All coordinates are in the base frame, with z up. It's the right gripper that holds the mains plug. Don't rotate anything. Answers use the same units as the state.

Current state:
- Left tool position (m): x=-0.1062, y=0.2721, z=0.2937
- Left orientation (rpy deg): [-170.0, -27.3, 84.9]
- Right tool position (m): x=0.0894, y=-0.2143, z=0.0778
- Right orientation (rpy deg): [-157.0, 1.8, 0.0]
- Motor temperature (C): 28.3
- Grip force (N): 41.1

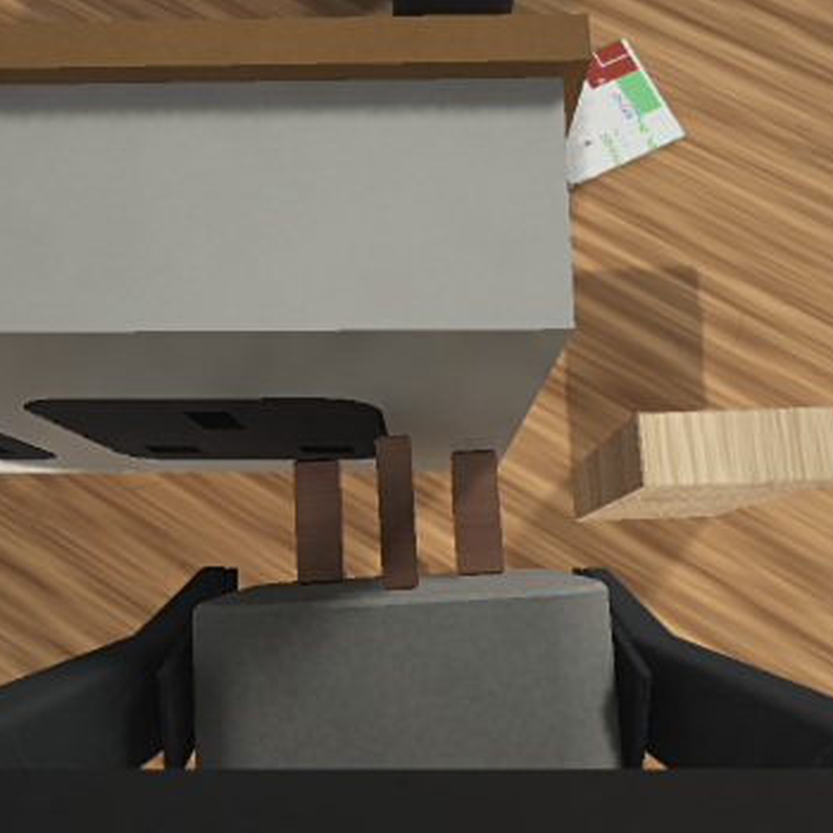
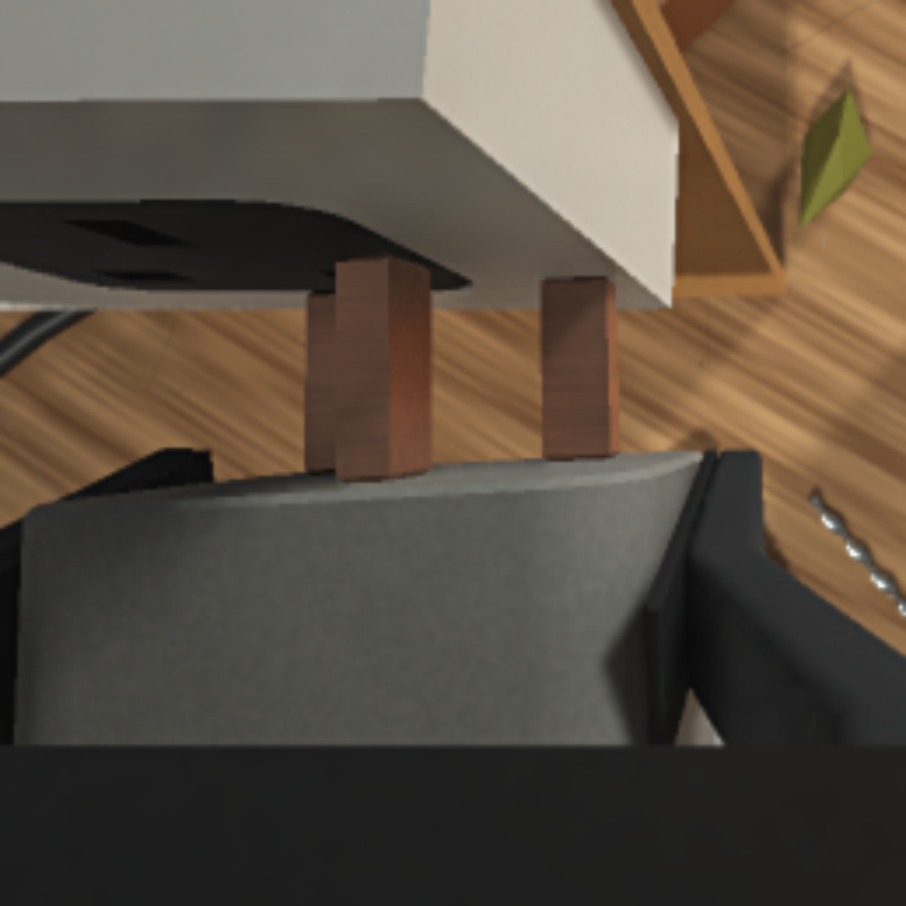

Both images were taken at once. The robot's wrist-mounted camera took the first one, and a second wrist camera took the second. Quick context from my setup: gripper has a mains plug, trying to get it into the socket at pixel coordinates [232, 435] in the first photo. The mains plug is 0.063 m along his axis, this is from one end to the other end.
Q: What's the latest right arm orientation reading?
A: [-157.0, 1.8, 0.0]
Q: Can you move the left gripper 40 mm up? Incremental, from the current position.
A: x=0.0000, y=0.0000, z=0.0400
